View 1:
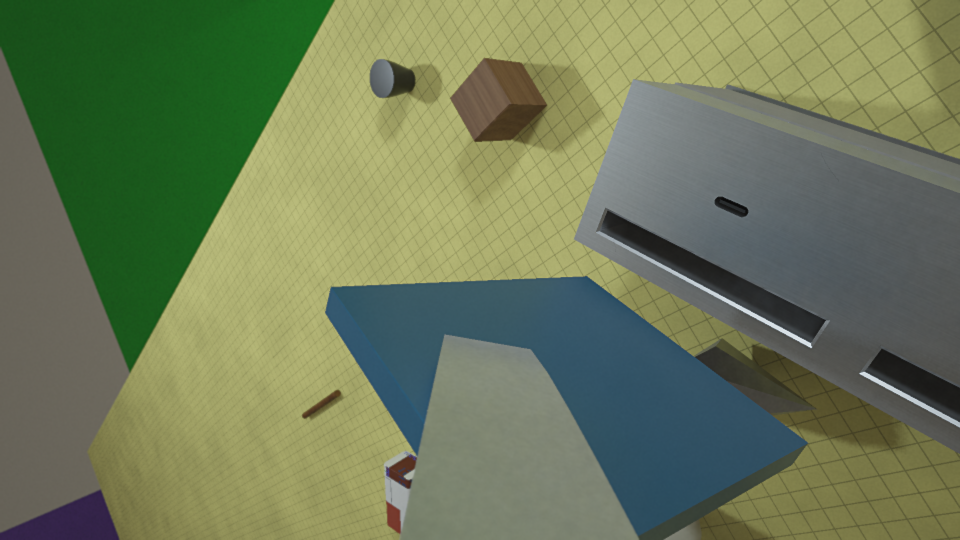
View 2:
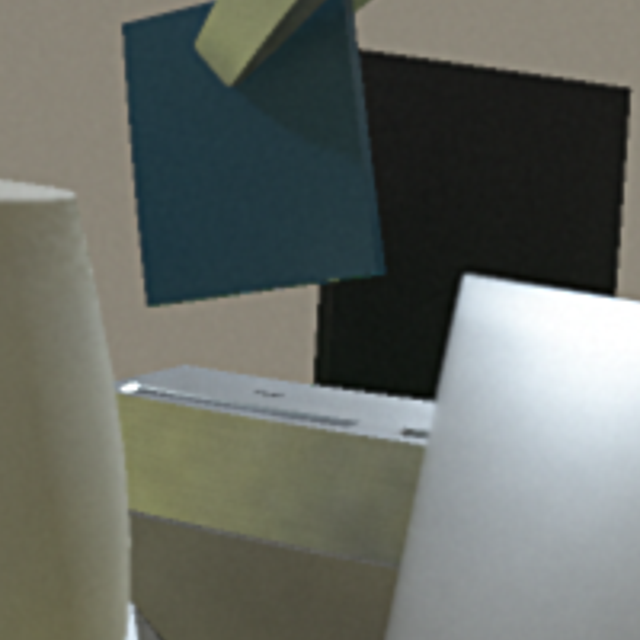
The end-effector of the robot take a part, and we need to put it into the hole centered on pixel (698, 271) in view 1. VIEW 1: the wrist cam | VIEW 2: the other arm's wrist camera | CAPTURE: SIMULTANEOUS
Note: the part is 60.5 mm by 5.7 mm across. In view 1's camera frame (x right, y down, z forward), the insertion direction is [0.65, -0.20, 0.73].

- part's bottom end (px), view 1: [674, 355]
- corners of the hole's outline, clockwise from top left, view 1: [606, 210], [825, 321], [810, 344], [598, 231]
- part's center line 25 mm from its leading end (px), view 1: [603, 370]
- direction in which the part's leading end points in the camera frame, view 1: [0.78, -0.02, 0.63]
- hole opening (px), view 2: [236, 405]
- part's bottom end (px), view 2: [261, 291]
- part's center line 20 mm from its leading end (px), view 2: [251, 206]
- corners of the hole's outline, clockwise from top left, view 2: [123, 388], [137, 385], [357, 421], [346, 426]
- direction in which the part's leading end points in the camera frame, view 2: [0.14, 0.97, -0.18]
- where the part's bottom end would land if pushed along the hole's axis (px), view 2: [254, 417]
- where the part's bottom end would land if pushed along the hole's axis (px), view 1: [717, 319]
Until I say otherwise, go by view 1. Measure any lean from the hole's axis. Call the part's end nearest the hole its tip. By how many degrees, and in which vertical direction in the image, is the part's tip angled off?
8.5° down
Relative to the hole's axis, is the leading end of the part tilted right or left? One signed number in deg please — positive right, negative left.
11.6
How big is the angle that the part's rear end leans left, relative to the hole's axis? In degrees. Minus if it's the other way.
11.6
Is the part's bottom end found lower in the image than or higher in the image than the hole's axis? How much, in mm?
12.2 mm lower
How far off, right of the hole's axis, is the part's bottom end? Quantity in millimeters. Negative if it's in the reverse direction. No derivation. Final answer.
6.3
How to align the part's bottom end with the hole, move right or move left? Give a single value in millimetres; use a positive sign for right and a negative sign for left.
-6.3
